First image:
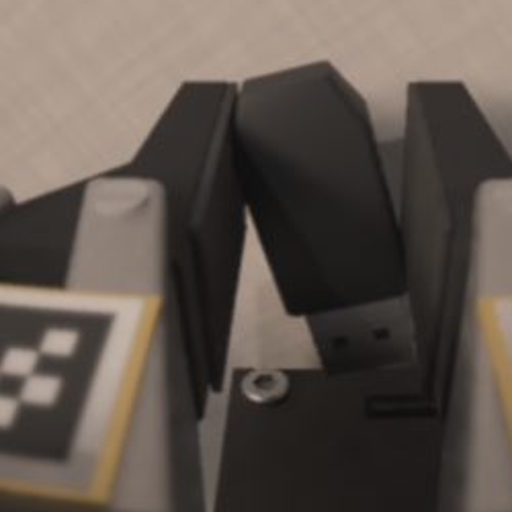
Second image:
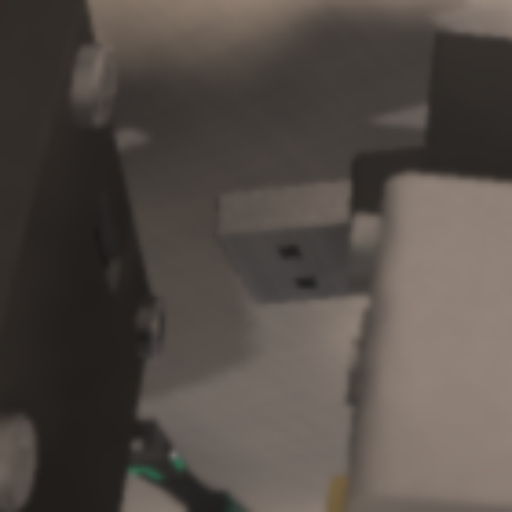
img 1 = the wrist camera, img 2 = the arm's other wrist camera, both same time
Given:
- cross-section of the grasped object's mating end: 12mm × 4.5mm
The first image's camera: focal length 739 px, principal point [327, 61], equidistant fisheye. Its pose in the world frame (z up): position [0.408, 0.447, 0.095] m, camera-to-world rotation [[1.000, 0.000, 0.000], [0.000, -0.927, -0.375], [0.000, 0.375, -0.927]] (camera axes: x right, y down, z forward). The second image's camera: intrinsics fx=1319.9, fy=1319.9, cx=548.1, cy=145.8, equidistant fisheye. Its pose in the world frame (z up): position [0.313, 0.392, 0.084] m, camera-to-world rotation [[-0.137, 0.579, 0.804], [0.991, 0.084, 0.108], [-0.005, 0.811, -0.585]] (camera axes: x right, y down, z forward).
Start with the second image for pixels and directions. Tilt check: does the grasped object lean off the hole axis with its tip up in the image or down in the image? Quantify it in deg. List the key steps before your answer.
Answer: Tip at [237, 251]
10 mm back along its center line: [347, 240]
If it were straight, that would be at [350, 261]
The difference has a component of 20.0 px up in the image
At about 11.55 px/mm, that's 20.0 / 11.55 = 1.7 mm
Its tail end leans asin(1.7 / 10) = 10° that way, so its tip points down in the image
Answer: 10° down
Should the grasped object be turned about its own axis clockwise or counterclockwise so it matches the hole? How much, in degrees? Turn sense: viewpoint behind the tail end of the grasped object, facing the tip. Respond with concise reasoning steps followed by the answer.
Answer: Across its tip, its midline runs from [235, 273] to [239, 229]
Matched to the hole, that would run from [235, 273] to [239, 229]
So it's rolled about 0°
Answer: 0°
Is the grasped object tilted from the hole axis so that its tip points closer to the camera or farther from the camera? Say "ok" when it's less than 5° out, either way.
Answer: Farther
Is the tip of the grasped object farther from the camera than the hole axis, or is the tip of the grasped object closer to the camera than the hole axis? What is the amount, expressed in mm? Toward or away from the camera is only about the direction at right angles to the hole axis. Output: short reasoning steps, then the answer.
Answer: The second image: tip at [237, 251], hole at [109, 246]
The first image: tip at [370, 358], hole at [407, 406]
Let g be the gap along the axis, d the offset away from the second image's camera, and s the offset downward in the second image
s ≈ -0.6 mm
In the second image it looks 11.3 mm out along the axis: 0.98 g + 0.22 d = 11.3
In the first image it looks -5.4 mm across the axis (right is positive): 0.78 d + 0.63 s = -5.4
Solving: g = 13.0 mm, d = -6.4 mm
Answer: 6.4 mm closer
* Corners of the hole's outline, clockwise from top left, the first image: [364, 395], [446, 392], [450, 416], [365, 419]
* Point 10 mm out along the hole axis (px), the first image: [411, 358]
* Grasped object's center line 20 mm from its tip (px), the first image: [332, 235]
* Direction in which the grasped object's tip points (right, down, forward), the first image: [0.25, 0.92, 0.31]
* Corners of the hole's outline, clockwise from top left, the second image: [104, 188], [122, 258], [113, 300], [94, 233]
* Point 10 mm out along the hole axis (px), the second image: [213, 256]
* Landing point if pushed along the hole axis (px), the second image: [94, 238]
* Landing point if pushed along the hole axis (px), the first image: [367, 421]
